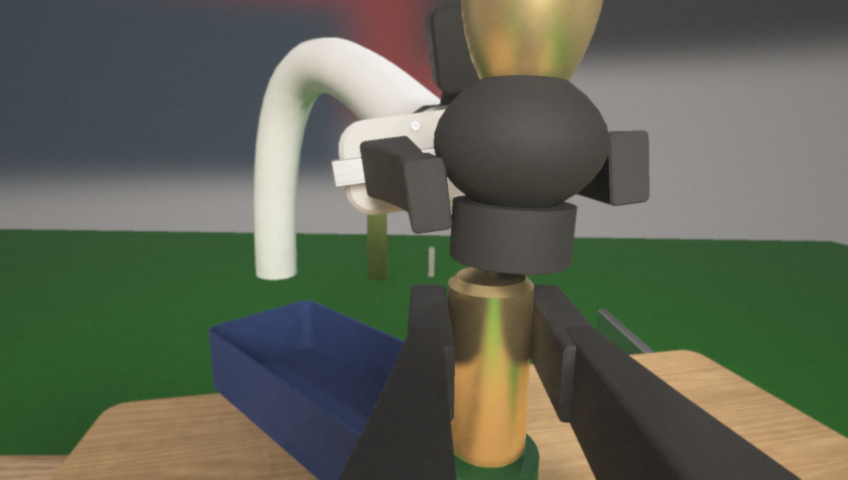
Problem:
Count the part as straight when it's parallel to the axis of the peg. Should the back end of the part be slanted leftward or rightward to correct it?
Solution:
It should be slanted leftward.
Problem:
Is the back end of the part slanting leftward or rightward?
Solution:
It slants rightward.
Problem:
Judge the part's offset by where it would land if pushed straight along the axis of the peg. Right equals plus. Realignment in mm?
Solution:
-4.1 mm
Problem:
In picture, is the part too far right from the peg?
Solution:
Yes
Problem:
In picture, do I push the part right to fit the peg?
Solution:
No
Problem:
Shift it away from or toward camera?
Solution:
Toward
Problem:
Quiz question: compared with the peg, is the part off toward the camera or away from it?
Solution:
Away from it
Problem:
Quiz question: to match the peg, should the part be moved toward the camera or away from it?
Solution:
Toward it
